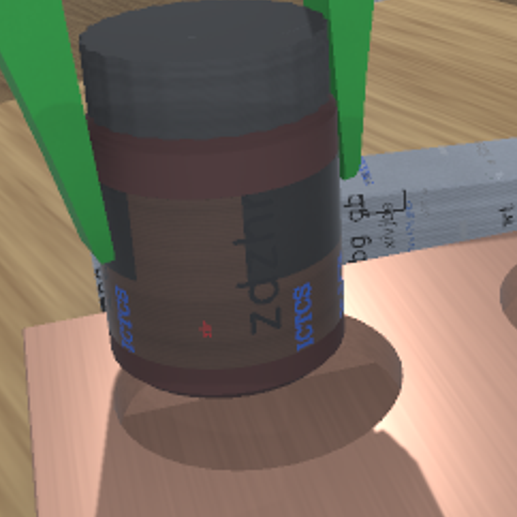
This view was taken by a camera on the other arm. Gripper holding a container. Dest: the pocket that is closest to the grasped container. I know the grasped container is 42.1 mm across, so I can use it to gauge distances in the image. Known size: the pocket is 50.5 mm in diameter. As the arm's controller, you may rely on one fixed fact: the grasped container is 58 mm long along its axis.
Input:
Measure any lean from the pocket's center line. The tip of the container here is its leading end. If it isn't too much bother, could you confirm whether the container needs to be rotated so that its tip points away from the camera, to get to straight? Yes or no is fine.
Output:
Yes
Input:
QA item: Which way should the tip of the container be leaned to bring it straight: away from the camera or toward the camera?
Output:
The tip should be leaned 2° away from the camera.
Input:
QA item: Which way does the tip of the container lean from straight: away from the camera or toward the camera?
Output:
The tip leans 2° toward the camera.
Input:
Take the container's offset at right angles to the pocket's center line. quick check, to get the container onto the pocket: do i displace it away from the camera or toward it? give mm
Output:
toward the camera, 9 mm
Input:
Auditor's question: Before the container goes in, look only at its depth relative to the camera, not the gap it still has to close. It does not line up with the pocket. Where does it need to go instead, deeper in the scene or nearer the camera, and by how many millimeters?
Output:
Nearer the camera, 9 mm
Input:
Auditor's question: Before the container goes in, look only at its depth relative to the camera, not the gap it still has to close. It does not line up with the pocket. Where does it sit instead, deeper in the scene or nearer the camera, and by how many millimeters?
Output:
Deeper in the scene, 9 mm
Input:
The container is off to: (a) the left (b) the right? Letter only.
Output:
a
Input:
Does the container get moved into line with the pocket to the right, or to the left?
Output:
right
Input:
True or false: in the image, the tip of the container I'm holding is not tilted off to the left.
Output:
False
